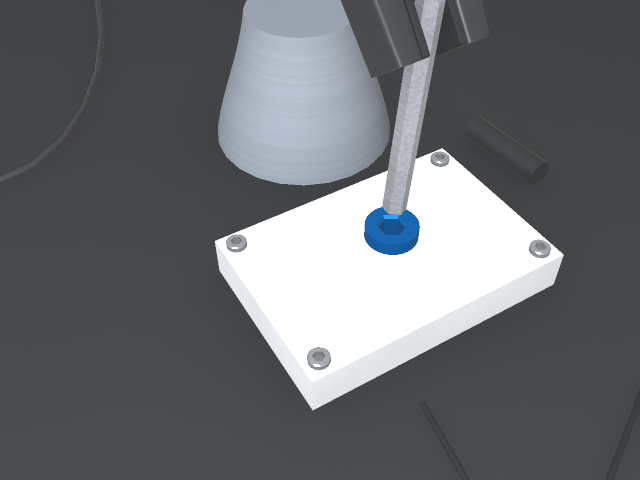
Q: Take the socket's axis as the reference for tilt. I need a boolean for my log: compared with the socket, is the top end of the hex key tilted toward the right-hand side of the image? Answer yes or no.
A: yes
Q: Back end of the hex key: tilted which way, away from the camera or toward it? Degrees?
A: Away from the camera, 5°
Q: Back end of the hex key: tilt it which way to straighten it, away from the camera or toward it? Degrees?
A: Toward the camera, 5°
